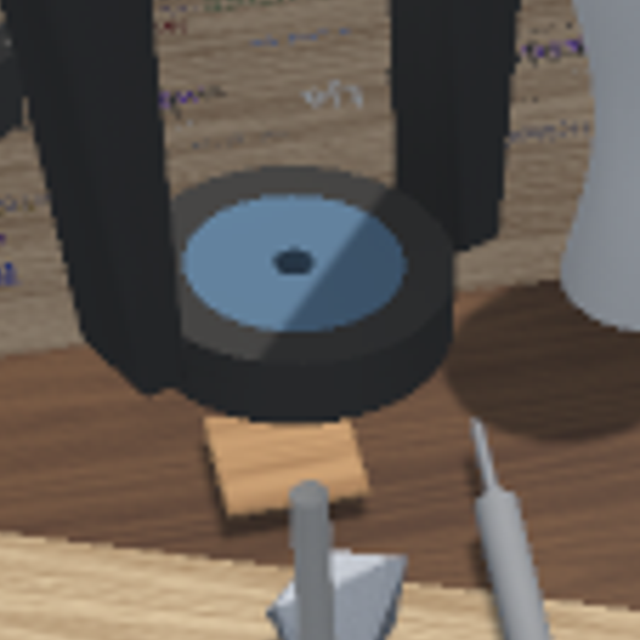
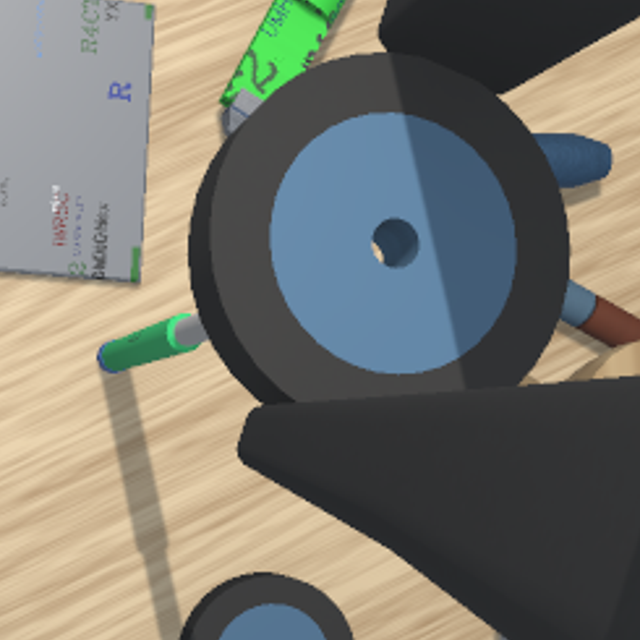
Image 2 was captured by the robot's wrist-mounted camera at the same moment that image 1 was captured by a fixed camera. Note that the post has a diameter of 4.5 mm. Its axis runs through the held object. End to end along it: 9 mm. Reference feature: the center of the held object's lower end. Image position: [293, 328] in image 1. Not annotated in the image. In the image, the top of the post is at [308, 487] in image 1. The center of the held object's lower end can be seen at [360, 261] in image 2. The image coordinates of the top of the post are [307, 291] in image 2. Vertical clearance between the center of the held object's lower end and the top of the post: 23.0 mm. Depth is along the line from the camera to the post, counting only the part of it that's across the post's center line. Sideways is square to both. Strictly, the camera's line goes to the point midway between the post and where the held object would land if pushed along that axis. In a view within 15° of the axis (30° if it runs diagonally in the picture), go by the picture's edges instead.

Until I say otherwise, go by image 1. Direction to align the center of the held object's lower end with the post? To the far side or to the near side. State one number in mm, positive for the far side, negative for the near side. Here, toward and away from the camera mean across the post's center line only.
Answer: -1.5

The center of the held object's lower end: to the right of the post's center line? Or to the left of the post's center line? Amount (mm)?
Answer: Left, 0.7 mm

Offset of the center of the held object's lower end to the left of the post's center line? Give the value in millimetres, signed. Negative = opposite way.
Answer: +0.7

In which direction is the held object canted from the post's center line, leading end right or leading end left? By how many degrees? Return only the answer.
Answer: Left, 3°

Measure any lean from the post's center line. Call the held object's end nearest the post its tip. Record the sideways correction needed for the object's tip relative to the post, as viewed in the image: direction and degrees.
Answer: Right, 3°
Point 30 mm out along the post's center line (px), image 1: [297, 289]
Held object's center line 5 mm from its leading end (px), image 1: [294, 293]
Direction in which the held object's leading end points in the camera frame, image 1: [-0.06, 0.75, 0.66]
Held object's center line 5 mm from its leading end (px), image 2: [378, 251]
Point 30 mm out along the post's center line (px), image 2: [399, 260]
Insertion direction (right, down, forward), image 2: [-0.22, -0.03, 0.98]
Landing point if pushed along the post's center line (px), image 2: [294, 285]
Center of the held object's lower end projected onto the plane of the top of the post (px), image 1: [302, 478]

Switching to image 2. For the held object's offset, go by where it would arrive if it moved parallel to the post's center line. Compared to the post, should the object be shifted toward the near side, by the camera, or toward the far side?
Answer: Toward the far side, 1.2 mm.

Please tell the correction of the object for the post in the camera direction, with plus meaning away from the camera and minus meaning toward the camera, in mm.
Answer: +1.2 mm
